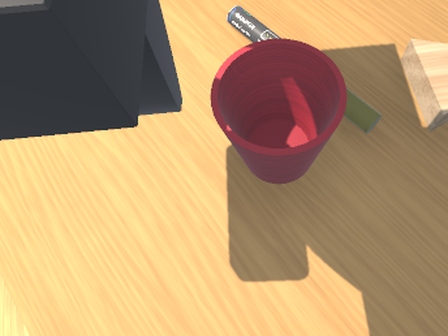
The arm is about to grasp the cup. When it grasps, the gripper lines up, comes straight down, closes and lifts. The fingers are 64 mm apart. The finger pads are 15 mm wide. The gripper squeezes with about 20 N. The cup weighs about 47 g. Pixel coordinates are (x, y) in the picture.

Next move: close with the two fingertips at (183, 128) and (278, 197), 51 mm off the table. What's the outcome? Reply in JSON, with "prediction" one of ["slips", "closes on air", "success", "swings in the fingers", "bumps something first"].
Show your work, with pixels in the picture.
Way in: clear.
The fingers overlap it by 23 mm from their tips.
They meet a corner or a slope.
That's too steep for friction to hold.
Answer: {"prediction": "slips"}
